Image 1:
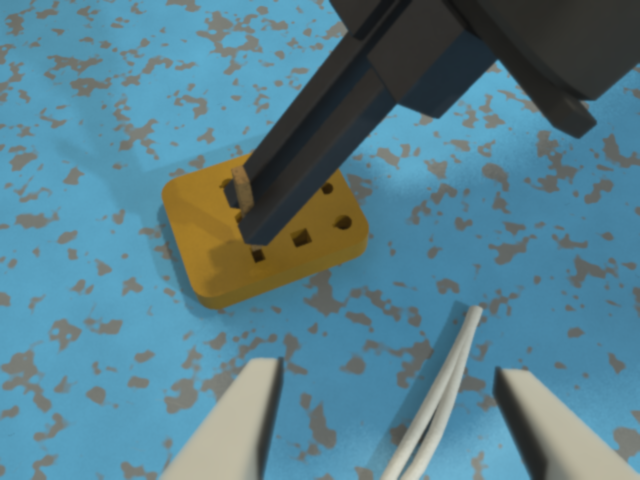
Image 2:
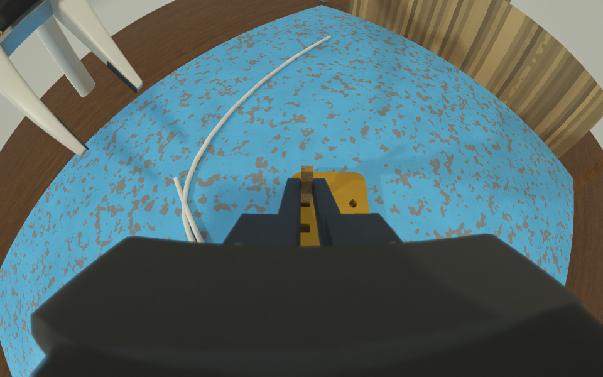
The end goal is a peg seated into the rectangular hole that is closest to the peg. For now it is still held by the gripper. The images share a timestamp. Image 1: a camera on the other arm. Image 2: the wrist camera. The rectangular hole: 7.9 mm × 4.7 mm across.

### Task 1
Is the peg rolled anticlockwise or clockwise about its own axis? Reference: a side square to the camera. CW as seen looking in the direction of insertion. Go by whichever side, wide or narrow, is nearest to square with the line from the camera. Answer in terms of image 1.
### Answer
anticlockwise

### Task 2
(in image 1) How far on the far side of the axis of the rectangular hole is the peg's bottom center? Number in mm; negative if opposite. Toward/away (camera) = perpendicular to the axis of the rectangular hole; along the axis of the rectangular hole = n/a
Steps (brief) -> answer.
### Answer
Image 1: bottom at (254, 242), rectangular hole at (257, 253)
Image 2: bottom at (306, 200), rectangular hole at (305, 204)
Let g be the gap along the axis, d the offset away from image 1's camera, and s the offset to the right in image 1
s ≈ -0.1 mm
In image 1 it looks 4.6 mm out along the axis: 0.49 g + 0.87 d = 4.6
In image 2 it looks 0.6 mm across the axis (right is positive): 0.99 d - 0.11 s = 0.6
Solving: g = 8.3 mm, d = 0.6 mm
Answer: 0.6

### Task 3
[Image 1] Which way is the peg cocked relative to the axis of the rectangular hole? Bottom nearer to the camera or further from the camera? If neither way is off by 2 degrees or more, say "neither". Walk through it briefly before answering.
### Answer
If it were straight, the peg would be seen about 31° from end-on
It's seen about 30° from end-on
Its top leans 31 - 30 = 1° nearer to the camera, so its bottom points further from the camera
Answer: neither
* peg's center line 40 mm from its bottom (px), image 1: (242, 185)
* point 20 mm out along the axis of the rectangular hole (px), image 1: (251, 228)
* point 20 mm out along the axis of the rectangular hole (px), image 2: (305, 193)
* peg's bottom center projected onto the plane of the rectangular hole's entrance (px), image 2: (305, 204)
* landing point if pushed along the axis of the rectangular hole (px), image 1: (256, 252)
